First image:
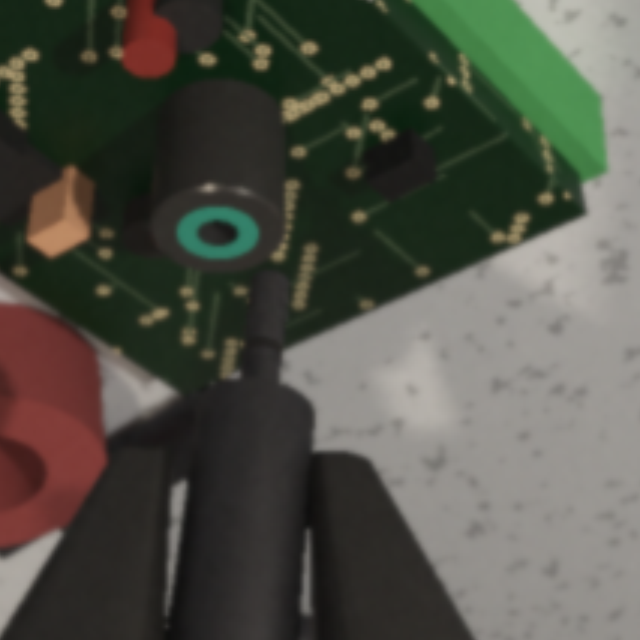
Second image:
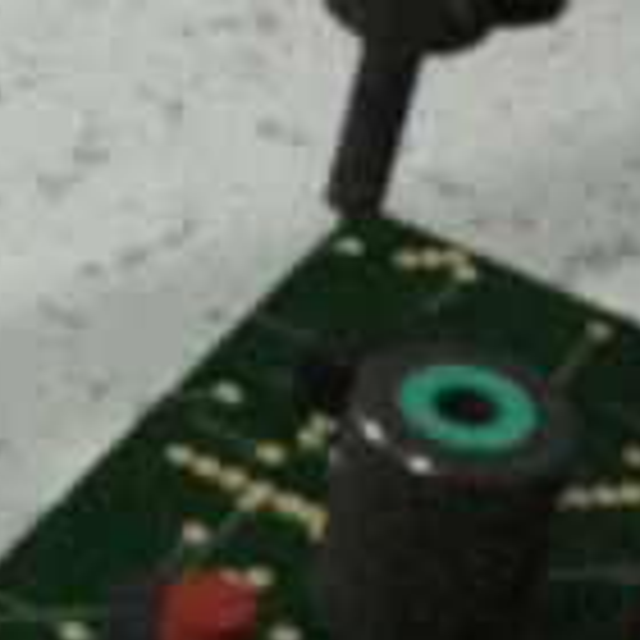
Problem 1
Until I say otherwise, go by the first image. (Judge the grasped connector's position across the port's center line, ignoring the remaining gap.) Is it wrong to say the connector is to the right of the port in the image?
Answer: No
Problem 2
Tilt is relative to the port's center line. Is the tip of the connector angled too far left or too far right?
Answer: Too far right
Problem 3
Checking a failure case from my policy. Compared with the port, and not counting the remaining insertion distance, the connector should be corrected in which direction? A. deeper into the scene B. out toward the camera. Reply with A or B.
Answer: A
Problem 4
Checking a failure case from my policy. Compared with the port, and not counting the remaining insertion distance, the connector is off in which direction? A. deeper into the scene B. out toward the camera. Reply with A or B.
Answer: B
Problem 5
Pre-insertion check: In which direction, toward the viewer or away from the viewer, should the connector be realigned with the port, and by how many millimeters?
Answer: Away from the viewer, 8 mm
